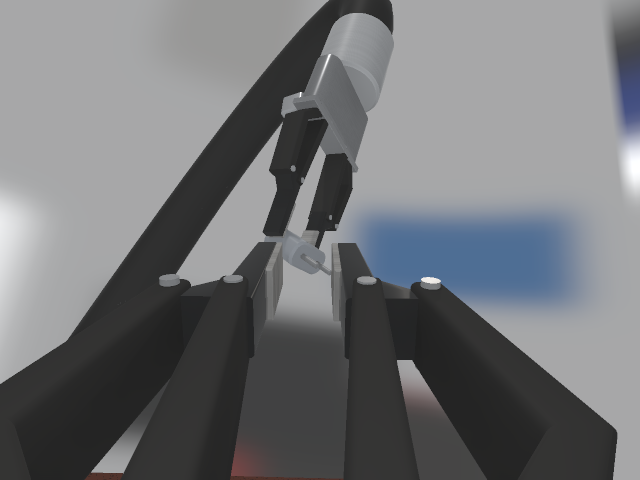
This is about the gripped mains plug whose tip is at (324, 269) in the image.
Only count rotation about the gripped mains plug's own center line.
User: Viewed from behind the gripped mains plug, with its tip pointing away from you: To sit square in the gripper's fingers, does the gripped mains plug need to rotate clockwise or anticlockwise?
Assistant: Anticlockwise

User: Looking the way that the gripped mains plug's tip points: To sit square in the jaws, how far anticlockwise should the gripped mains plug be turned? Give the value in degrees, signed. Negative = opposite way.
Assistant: 11.6

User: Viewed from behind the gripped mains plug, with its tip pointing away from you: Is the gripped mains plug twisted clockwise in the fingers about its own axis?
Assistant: Yes
